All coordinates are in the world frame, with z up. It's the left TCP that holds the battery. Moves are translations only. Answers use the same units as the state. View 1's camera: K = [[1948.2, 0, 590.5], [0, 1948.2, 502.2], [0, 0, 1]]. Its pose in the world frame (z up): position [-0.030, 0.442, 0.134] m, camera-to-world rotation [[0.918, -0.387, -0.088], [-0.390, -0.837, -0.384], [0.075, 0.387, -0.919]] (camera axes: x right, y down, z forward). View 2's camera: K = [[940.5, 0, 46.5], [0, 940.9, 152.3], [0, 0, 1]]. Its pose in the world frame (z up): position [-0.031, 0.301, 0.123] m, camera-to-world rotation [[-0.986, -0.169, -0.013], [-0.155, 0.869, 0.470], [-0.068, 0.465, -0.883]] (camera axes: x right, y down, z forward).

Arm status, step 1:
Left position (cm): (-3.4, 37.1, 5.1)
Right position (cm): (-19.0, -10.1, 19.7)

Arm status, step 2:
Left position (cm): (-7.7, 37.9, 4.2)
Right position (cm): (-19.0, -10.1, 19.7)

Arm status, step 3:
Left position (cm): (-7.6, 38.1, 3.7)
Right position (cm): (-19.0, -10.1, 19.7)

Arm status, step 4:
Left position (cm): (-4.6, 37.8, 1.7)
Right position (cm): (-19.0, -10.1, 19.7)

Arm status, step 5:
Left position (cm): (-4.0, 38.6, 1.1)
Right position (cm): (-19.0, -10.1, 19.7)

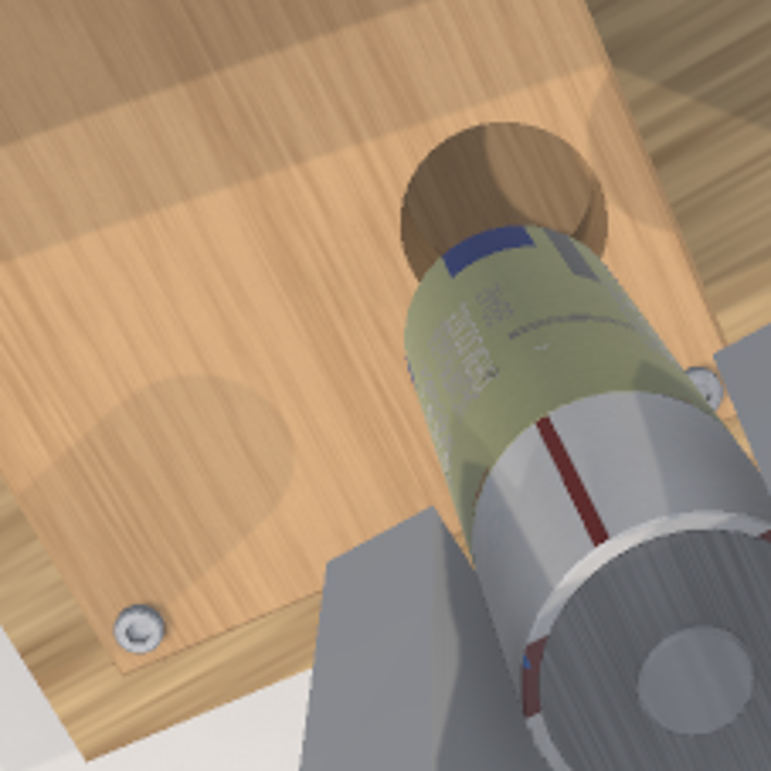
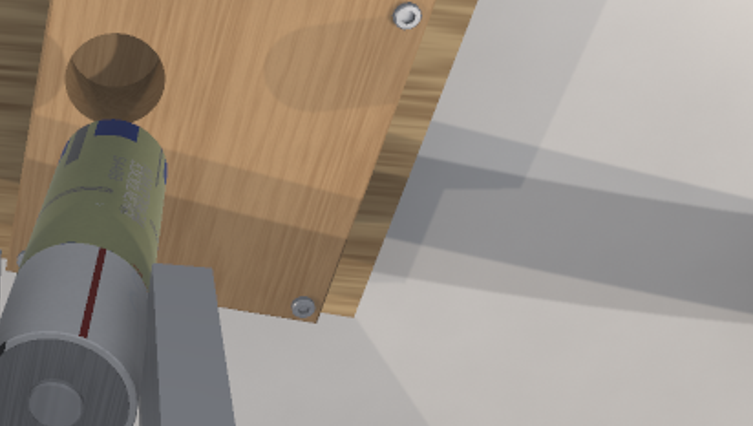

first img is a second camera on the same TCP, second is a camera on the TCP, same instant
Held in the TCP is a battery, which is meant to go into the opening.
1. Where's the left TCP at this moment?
(-4.0, 38.6, 1.1)
